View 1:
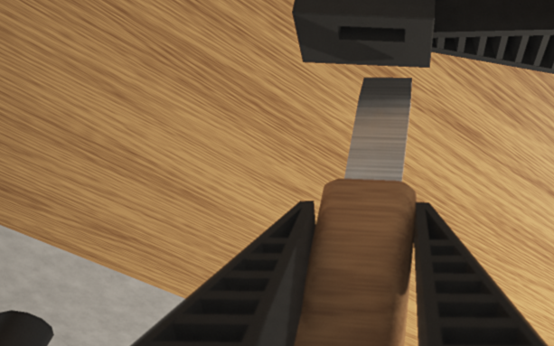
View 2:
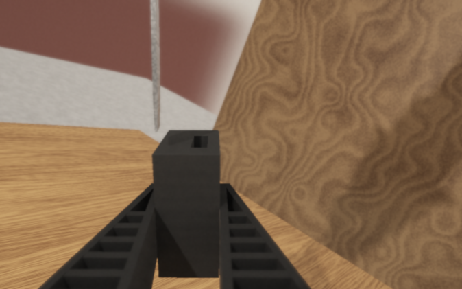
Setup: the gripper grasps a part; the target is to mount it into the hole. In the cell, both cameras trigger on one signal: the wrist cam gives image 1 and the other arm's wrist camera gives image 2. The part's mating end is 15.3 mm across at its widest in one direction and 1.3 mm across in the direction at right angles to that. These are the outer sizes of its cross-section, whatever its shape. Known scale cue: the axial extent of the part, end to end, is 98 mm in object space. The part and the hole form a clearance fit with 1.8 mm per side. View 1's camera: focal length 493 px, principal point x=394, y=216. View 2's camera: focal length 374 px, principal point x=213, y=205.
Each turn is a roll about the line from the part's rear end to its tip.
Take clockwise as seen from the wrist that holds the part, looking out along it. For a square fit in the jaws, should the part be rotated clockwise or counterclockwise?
Clockwise
